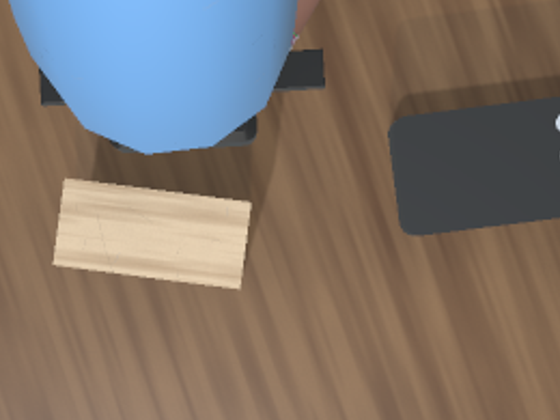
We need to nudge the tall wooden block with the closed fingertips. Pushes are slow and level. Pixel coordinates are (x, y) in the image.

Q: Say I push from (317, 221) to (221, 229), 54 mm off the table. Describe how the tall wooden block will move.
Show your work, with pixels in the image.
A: In the image, it goes mostly left.
The center of mass is at (159, 234).
The push's line passes through the center of mass.
Pushing left, through the center of mass, slides it with almost no turn.
Answer: It slides along with almost no turn.
